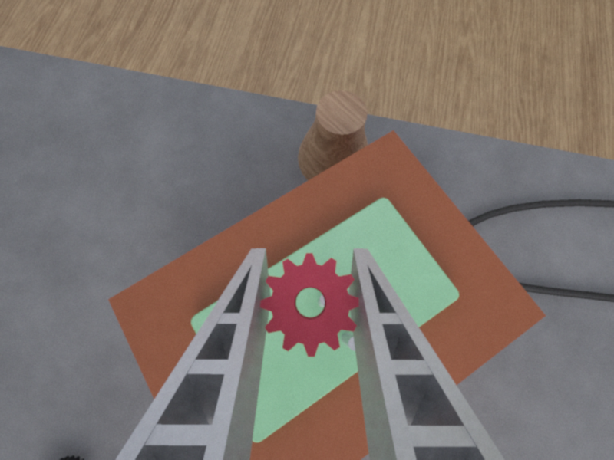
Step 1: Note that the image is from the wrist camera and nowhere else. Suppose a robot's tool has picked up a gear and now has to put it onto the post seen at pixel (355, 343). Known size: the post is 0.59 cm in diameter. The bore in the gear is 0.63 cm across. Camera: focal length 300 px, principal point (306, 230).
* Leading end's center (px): (310, 302)
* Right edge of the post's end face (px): (361, 343)
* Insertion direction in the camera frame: [0.00, 0.26, 0.96]
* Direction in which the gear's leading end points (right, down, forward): [0.01, 0.22, 0.98]
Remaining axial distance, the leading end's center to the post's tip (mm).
Hard to tell from nearly end-on: roughly 68 to 84 mm. A look from the side would settle it.
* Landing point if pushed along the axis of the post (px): (308, 307)
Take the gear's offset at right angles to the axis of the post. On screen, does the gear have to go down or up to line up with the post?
Down
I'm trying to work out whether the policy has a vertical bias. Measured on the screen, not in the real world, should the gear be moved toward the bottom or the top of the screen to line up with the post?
Bottom
